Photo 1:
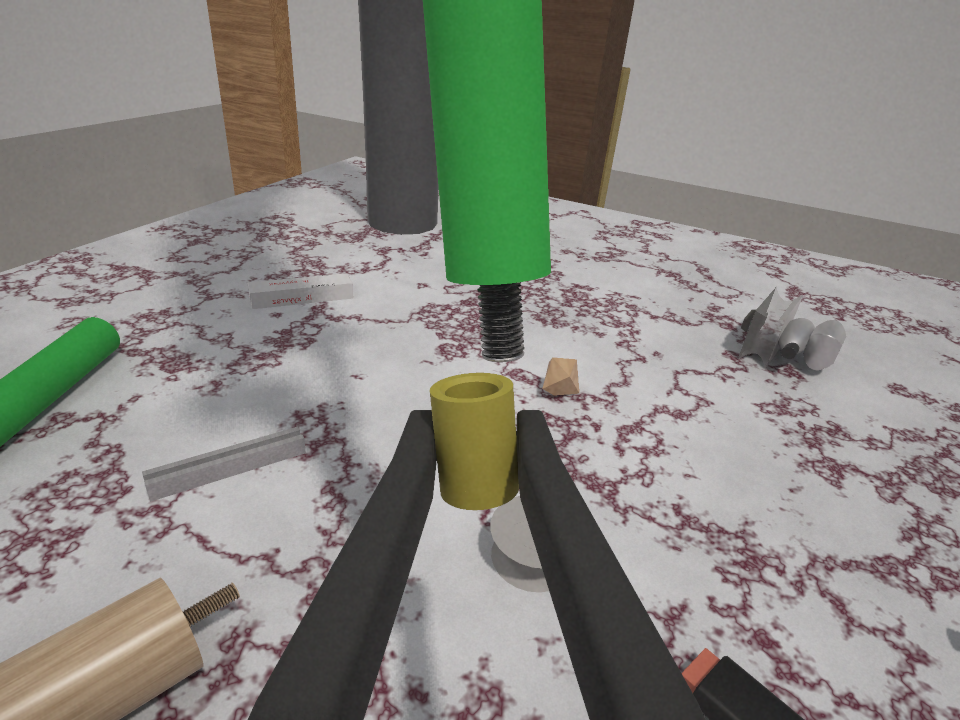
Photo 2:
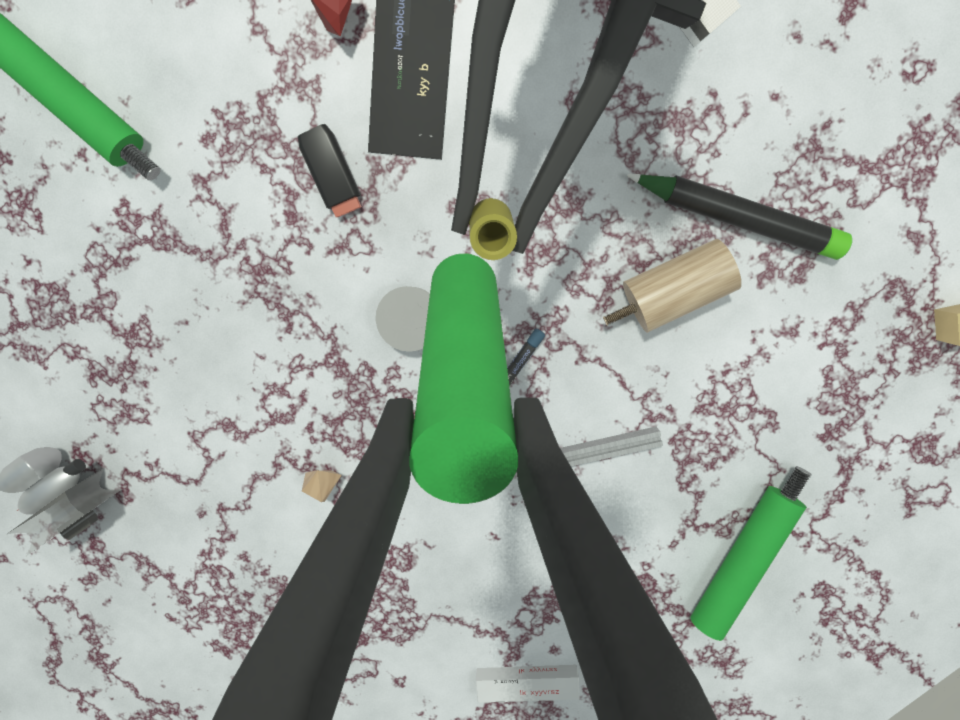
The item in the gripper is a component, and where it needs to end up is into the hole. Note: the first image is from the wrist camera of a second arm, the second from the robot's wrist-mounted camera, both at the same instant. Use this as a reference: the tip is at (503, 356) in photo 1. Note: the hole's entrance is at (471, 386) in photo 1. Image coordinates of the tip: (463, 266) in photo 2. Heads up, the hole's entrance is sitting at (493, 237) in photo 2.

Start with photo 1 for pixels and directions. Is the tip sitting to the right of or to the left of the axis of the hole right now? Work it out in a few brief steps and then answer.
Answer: Tip at (503, 356), hole at (471, 386)
Gap along the axis ≈ 2.0 mm
Pushed straight in, it lands at (503, 364)
Its miss has a component of 33.9 px to the right
Scale that way ≈ 4.59 px/mm
Offset = 33.9 / 4.59 = 7.4 mm
=> right

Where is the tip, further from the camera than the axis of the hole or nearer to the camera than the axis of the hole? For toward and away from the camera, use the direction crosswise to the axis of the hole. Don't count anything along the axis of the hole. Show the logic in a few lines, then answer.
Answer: Photo 1: tip at (503, 356), hole at (471, 386)
Photo 2: tip at (463, 266), hole at (493, 237)
Let g be the gap along the axis, d the offset away from photo 1's camera, and s the offset to the right in photo 1
s ≈ 7.4 mm
In photo 1 it looks 6.4 mm out along the axis: 0.94 g + 0.35 d - 0.01 s = 6.4
In photo 2 it looks 8.7 mm out along the axis: 0.3 g + 0.85 d - 0.43 s = 8.7
Solving: g = 1.9 mm, d = 13.3 mm
=> further
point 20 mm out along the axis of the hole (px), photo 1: (463, 291)
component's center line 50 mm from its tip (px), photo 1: (489, 119)
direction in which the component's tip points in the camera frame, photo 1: [0.07, 0.95, 0.31]
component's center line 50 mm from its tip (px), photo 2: (463, 323)
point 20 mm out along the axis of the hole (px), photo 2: (495, 255)
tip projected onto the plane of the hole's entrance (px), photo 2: (463, 264)

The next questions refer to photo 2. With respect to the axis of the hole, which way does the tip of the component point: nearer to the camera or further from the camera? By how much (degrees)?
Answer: 0 degrees

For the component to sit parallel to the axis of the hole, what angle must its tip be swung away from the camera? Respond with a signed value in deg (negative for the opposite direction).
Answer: 0
